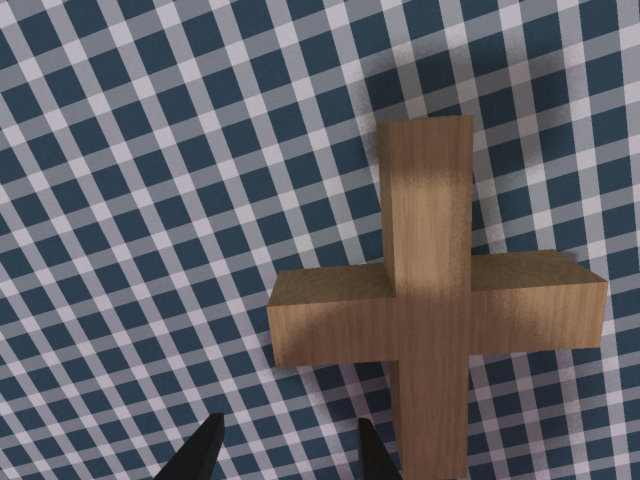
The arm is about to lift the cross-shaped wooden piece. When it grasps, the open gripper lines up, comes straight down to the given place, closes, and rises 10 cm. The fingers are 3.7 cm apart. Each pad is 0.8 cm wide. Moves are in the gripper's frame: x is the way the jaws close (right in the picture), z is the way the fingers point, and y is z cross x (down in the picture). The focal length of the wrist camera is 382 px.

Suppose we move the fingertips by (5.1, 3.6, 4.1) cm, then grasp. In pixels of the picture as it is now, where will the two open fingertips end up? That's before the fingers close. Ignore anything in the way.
(381, 423) and (473, 426)

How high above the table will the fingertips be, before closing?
0.9 cm

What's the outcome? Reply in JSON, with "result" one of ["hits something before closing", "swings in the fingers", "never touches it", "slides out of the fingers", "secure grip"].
{"result": "secure grip"}

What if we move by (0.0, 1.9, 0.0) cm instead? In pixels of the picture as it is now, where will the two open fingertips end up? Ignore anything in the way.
(228, 474) and (354, 479)
